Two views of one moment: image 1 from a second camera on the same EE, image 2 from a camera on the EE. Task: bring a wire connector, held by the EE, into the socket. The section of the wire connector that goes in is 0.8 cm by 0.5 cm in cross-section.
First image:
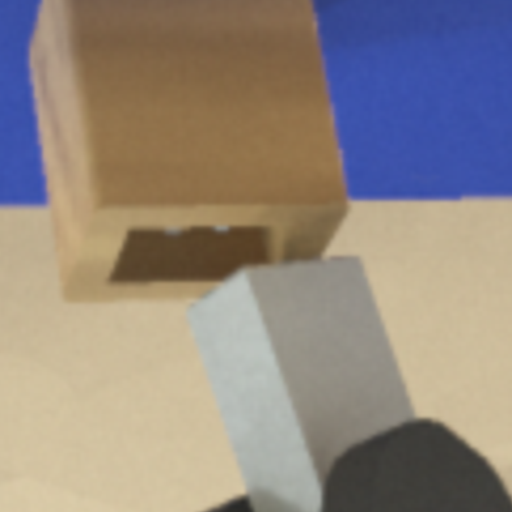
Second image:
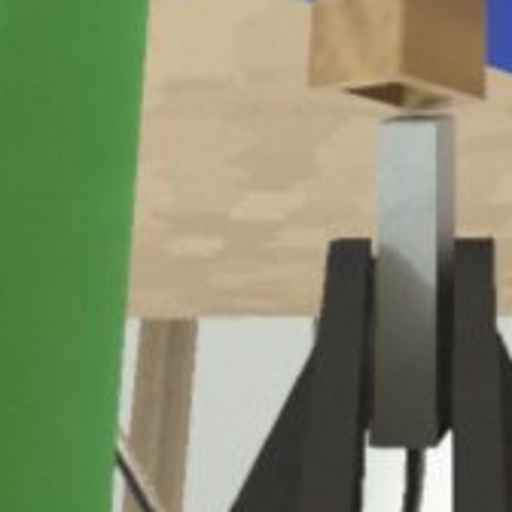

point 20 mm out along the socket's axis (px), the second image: [390, 351]
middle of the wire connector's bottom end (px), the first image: [271, 278]
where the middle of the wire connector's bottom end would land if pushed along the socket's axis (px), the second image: [418, 103]
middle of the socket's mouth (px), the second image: [398, 95]
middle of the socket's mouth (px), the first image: [202, 254]
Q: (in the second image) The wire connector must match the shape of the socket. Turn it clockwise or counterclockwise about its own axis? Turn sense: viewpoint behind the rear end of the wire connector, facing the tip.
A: counterclockwise
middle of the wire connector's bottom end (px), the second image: [417, 117]
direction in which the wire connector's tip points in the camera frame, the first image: [-0.32, -0.94, 0.09]
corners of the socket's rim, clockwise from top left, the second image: [338, 90], [395, 81], [456, 100], [401, 108]
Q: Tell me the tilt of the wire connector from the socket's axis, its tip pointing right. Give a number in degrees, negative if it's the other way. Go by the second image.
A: -1
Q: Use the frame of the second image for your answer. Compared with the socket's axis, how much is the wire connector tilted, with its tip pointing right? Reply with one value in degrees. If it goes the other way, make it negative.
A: -1
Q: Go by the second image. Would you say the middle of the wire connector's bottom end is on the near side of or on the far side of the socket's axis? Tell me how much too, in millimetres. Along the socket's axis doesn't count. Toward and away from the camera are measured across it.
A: 3 mm to the far side
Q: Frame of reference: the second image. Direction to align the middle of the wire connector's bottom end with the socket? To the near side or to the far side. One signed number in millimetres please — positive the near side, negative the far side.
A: +3
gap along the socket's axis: 1 mm
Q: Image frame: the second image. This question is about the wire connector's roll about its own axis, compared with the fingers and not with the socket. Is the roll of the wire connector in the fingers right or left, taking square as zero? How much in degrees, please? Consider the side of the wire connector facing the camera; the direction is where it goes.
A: 12° left
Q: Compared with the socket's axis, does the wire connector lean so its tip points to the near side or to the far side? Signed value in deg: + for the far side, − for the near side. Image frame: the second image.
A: -15
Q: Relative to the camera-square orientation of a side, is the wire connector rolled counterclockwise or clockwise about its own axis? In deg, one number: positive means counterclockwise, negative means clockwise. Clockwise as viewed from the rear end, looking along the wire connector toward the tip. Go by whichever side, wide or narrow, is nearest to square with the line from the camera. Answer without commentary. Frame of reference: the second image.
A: +13
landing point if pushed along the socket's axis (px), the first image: [267, 257]
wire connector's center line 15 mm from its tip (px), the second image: [417, 299]
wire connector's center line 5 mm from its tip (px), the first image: [303, 371]
